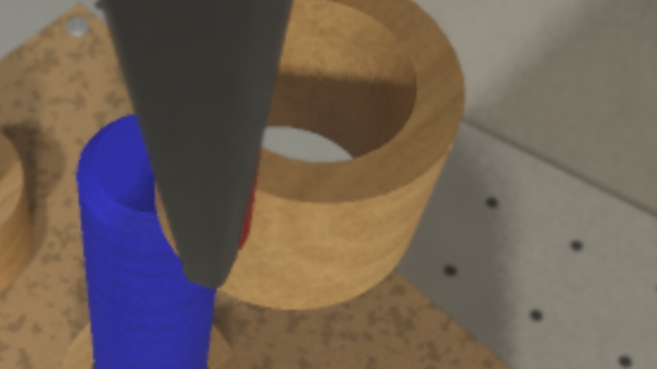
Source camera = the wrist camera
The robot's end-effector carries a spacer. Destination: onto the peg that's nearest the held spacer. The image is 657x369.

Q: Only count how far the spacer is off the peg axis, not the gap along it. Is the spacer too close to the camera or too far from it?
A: Too close
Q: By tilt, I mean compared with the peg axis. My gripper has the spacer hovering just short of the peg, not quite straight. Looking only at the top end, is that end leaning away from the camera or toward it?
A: Away from the camera.
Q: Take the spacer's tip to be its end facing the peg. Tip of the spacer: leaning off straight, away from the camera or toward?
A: Toward
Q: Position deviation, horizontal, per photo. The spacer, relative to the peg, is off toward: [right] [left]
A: Right
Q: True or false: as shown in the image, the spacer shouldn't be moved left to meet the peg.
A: False
